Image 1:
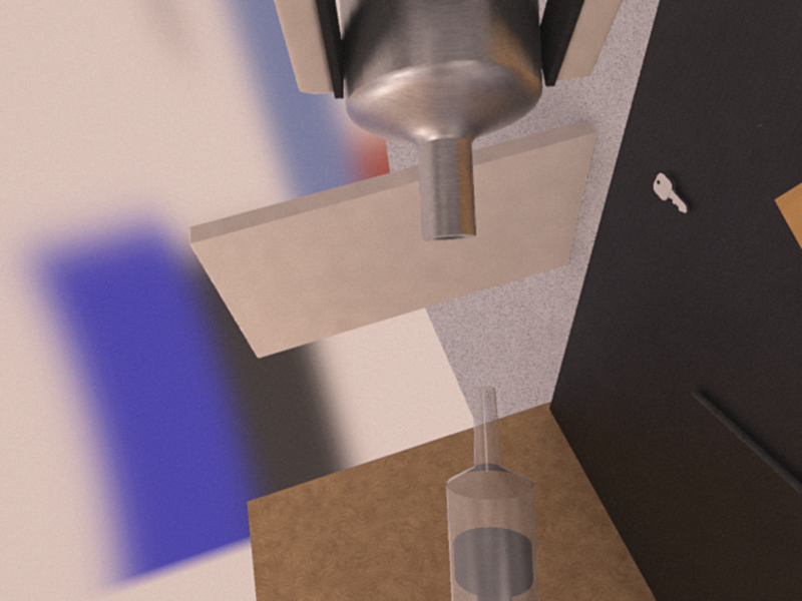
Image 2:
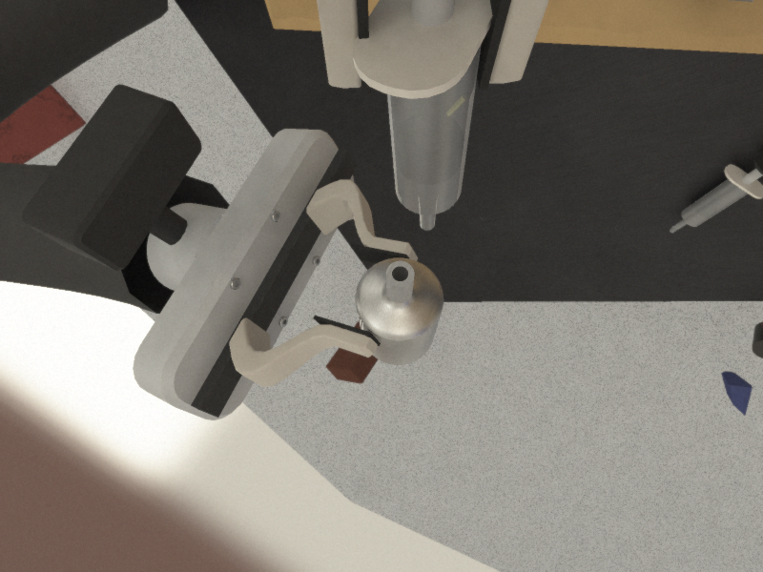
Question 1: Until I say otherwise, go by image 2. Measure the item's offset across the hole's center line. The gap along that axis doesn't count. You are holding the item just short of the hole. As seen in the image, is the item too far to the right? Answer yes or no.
Yes
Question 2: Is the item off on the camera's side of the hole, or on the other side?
the other side
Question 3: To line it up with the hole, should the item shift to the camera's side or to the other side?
the camera's side
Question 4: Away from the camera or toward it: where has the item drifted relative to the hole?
Away from it
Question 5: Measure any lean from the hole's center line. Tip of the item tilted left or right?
Right
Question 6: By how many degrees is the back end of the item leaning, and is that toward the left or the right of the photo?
3°, toward the left.
